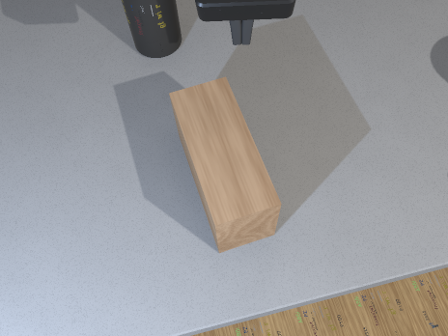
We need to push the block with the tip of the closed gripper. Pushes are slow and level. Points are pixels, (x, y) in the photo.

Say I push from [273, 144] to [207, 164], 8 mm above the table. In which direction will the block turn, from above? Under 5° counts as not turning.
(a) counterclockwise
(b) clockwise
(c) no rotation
a
